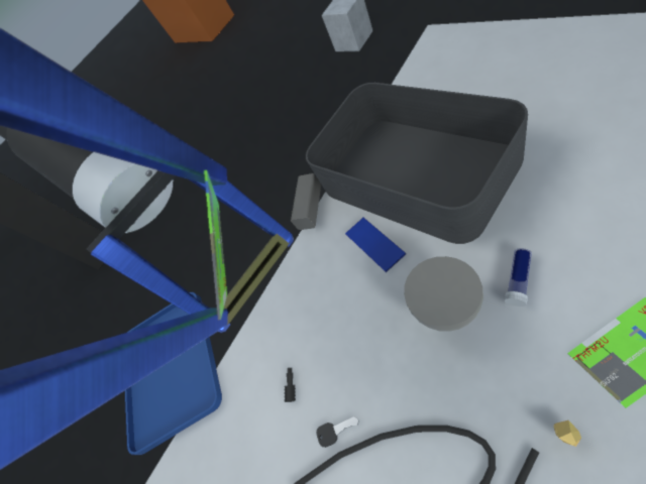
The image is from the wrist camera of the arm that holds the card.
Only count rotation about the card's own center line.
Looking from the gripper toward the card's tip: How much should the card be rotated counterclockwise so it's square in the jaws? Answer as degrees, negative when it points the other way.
-5.0

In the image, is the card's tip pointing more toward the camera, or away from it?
away
